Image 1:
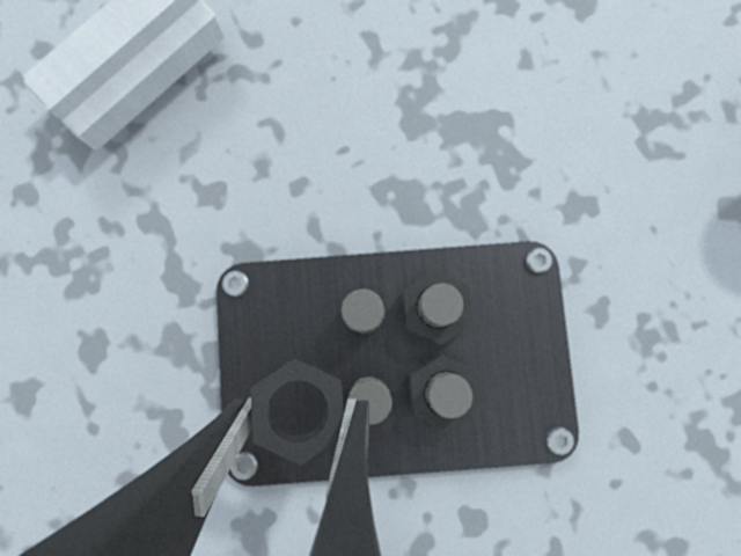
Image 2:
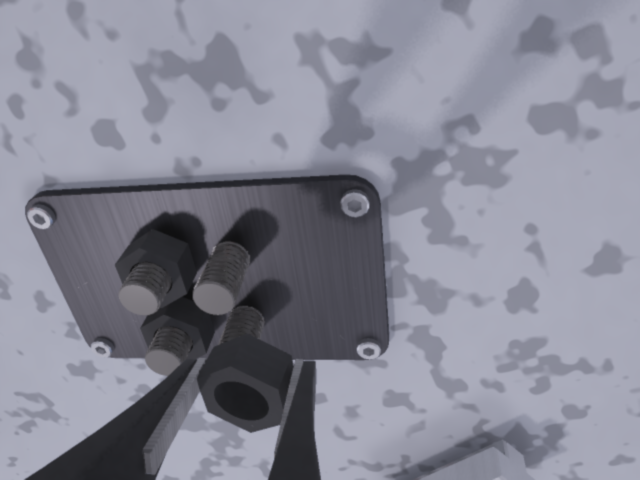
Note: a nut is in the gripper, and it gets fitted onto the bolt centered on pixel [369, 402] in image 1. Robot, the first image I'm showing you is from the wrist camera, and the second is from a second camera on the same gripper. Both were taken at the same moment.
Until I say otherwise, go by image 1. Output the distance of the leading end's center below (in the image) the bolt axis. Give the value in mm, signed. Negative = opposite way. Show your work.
Leading end at (297,406), bolt at (369,402)
Gap along the axis ≈ 18.0 mm
Pushed straight on, it lands at (307,398)
Its miss has a component of 4.6 px up in the image
Scale that way ≈ 4.58 px/mm
Offset = 4.6 / 4.58 = 1.0 mm
Final answer: -1.0
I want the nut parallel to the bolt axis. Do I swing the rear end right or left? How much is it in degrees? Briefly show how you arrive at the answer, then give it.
Leading end at (297,406)
10 mm back along its center line: (298,412)
If it were straight, that would be at (290,413)
The difference has a component of 7.3 px right
At about 5.76 px/mm, that's 7.3 / 5.76 = 1.3 mm
Its rear end leans asin(1.3 / 10) = 7° that way, so its leading end points left
Final answer: left, 7 deg
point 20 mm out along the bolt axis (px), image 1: (370,413)
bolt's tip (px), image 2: (213,299)
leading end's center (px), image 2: (256,366)
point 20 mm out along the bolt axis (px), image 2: (184,366)
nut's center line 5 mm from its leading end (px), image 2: (247,386)
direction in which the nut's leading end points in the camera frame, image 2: [0.25, -0.56, 0.79]
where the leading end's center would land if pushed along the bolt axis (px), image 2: (274,305)
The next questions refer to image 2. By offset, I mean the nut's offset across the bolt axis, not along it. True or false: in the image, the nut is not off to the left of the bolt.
True
